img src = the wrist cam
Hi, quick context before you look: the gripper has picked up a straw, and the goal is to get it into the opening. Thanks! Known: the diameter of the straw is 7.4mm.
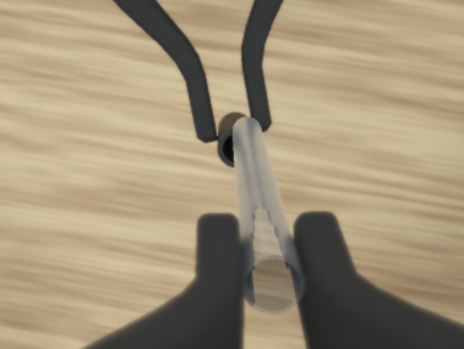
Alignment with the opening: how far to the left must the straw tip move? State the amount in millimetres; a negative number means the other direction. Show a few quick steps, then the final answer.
Leading end at (246, 131), opening at (237, 148)
Gap along the axis ≈ 13.2 mm
Pushed straight in, it lands at (245, 123)
Its miss has a component of 8.0 px to the right
Scale that way ≈ 3.66 px/mm
Offset = 8.0 / 3.66 = 2.2 mm
Final answer: 2.2
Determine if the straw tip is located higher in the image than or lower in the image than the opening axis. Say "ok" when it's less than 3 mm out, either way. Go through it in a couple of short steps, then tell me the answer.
Leading end at (246, 131), opening at (237, 148)
Gap along the axis ≈ 13.2 mm
Pushed straight in, it lands at (245, 123)
Its miss has a component of 25.1 px toward the top of the picture
Scale that way ≈ 3.67 px/mm
Offset = 25.1 / 3.67 = 6.8 mm
Final answer: higher
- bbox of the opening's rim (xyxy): [222, 134, 251, 162]
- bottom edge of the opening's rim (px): (237, 163)
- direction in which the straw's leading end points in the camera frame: [0.02, -0.33, 0.94]
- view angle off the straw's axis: 9 deg
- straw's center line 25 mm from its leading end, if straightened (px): (249, 149)
